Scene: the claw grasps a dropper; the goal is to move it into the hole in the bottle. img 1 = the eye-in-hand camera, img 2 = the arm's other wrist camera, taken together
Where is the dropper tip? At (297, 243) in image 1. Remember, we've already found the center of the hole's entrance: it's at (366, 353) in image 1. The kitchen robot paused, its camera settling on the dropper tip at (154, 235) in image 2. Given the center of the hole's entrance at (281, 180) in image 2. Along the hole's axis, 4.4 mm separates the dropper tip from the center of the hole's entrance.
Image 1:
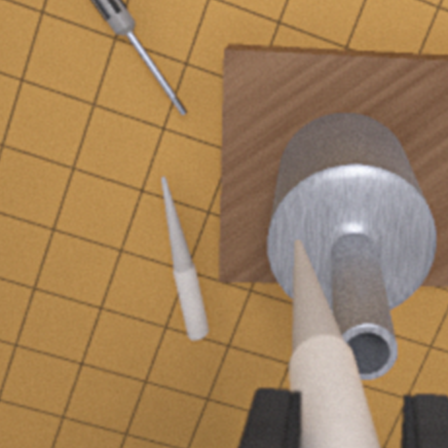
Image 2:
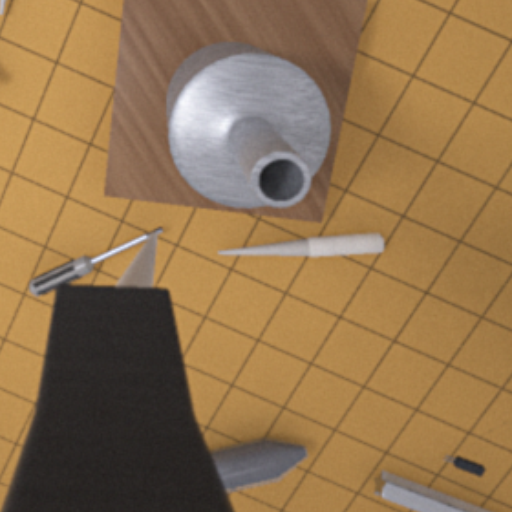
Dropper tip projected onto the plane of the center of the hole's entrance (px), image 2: (154, 229)

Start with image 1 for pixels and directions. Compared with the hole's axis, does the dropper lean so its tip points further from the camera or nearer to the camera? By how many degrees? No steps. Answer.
Further, 6 degrees

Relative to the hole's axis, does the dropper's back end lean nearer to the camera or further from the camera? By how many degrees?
Nearer, 6 degrees

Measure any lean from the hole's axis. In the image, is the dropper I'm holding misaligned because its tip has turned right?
No

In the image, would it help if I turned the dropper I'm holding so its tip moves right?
Yes
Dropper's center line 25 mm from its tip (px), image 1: (307, 290)
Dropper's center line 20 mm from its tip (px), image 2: (145, 258)
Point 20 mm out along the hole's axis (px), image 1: (373, 411)
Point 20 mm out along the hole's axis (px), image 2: (298, 205)

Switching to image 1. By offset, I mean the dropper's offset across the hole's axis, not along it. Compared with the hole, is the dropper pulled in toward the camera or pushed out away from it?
Pulled in

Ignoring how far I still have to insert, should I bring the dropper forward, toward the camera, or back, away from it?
I should bring it back.
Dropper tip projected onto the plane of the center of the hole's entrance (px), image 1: (298, 234)

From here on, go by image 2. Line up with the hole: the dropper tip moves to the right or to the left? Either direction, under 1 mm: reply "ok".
Right

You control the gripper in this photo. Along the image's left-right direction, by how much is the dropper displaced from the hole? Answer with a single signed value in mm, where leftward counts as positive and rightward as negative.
+40.4 mm
